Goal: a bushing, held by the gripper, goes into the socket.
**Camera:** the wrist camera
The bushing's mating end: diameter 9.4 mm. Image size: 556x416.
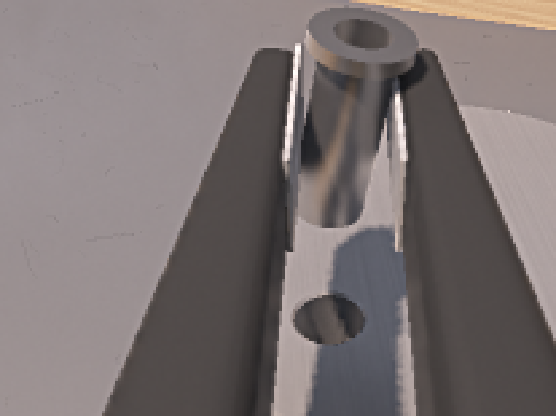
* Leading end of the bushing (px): (326, 204)
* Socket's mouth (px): (329, 317)
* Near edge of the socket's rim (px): (329, 342)
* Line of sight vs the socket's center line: 40.3°
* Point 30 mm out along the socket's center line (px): (326, 163)
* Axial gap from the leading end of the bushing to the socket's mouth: 23.1 mm
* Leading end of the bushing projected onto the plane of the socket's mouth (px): (328, 317)
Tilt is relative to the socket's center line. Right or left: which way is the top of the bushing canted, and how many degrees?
Right, 9.7 degrees
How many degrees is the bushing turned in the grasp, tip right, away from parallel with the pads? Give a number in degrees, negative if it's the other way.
-9.7
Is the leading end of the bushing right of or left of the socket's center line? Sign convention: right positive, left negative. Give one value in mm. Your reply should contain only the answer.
-0.1
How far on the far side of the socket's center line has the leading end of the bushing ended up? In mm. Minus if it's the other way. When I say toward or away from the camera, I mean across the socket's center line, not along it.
0.0
